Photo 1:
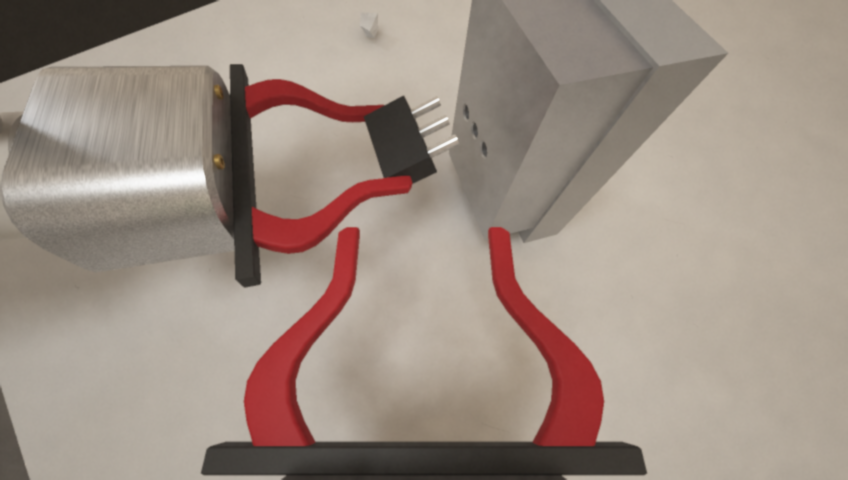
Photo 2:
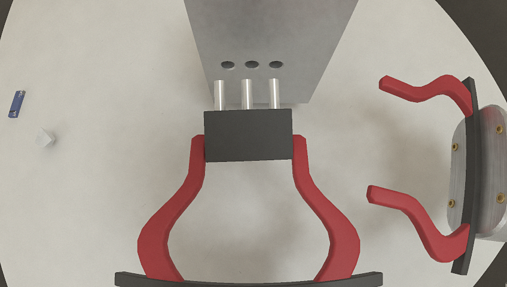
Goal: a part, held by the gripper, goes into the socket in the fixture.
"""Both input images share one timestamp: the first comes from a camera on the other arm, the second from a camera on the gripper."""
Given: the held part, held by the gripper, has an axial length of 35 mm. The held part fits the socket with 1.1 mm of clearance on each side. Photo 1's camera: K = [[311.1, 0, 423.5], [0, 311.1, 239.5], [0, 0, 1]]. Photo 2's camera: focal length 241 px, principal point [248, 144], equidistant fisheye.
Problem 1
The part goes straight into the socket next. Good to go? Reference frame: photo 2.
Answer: No. Swing the part's back end 21° closer to the camera, pivoting on its leading end. Shift the part 2.6 mm right and 7.4 mm farther from the camera. Then slide it straight in.
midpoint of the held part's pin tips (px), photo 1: [447, 119]
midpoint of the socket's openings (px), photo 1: [474, 130]
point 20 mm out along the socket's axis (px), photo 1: [434, 138]
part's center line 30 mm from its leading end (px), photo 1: [388, 149]
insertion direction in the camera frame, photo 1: [0.96, -0.24, 0.15]
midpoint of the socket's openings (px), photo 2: [251, 65]
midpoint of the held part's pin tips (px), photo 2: [246, 80]
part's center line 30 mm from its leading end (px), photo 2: [248, 147]
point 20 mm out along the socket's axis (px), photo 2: [252, 101]
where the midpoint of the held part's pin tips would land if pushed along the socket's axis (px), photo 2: [246, 56]
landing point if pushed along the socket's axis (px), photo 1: [475, 114]
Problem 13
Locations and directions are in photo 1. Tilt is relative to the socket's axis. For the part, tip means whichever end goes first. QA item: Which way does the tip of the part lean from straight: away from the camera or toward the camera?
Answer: The tip leans 14° toward the camera.
